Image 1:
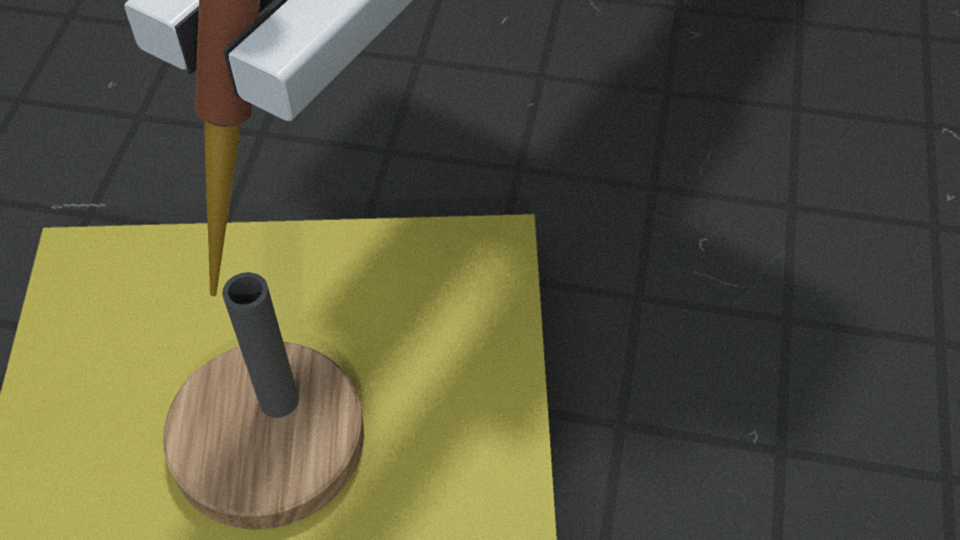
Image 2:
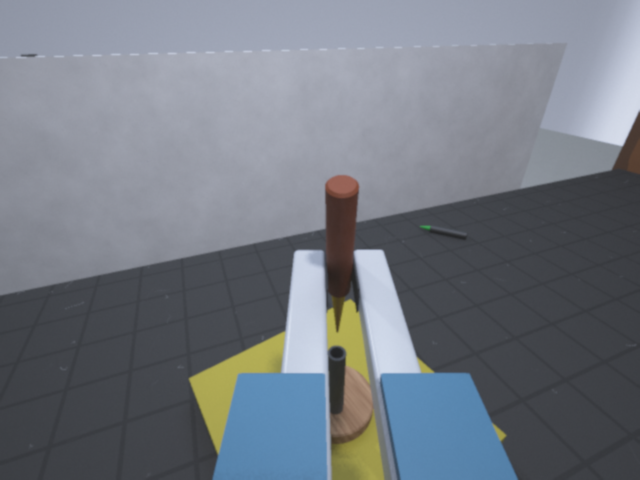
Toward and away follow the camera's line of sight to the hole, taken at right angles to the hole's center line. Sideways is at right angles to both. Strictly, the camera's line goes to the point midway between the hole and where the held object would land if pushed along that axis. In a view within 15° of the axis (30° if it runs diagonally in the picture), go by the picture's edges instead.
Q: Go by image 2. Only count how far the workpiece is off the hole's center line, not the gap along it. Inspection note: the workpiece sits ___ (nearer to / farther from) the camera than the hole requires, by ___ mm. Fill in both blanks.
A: Farther from, 9 mm
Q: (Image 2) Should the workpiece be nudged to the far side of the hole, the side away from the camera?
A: No
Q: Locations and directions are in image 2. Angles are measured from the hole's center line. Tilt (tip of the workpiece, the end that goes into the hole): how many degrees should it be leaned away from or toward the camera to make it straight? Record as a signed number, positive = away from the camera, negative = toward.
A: -19°
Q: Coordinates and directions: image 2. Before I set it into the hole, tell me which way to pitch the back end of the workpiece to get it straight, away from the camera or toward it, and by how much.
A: Away from the camera by 19°
